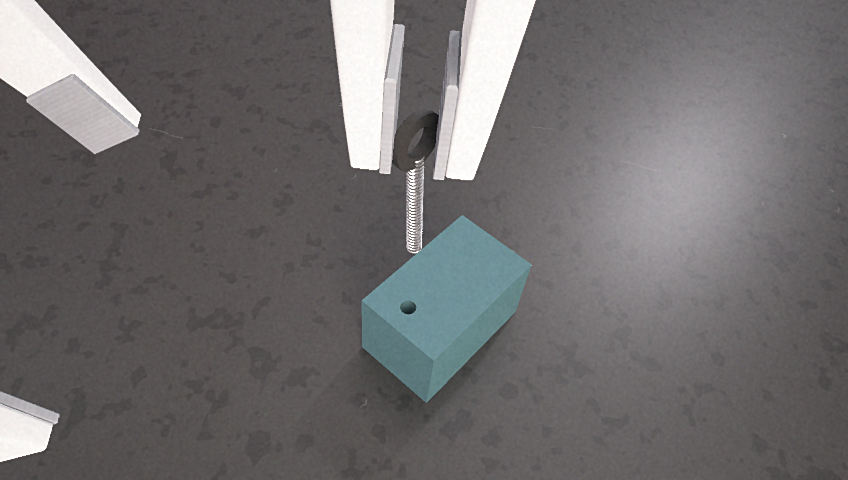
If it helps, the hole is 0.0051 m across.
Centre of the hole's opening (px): [408, 307]
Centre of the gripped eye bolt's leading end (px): [414, 247]
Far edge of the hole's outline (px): [408, 300]
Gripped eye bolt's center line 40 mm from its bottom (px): [415, 132]
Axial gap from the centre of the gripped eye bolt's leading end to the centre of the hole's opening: 43 mm
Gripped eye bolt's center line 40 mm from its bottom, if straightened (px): [425, 131]
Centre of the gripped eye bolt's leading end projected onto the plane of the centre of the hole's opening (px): [405, 332]
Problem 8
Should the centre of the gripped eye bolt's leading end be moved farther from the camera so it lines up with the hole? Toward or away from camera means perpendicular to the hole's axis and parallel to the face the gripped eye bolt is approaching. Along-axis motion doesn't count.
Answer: Yes
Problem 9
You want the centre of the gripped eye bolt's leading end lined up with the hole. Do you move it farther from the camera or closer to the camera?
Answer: Farther
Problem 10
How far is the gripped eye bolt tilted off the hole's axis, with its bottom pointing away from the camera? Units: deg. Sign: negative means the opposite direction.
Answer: 1
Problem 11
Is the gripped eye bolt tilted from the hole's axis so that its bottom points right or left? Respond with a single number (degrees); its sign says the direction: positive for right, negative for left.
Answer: 3
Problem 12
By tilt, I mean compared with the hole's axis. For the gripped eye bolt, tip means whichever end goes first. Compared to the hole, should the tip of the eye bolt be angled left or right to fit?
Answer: Left.
